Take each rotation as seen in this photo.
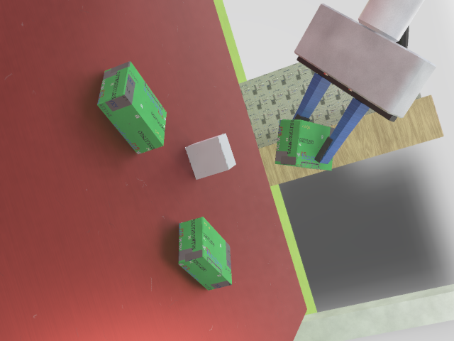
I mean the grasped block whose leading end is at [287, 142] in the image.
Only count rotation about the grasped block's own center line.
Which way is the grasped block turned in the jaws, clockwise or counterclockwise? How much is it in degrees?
29° counterclockwise

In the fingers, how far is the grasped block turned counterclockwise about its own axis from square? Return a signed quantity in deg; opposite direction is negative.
29
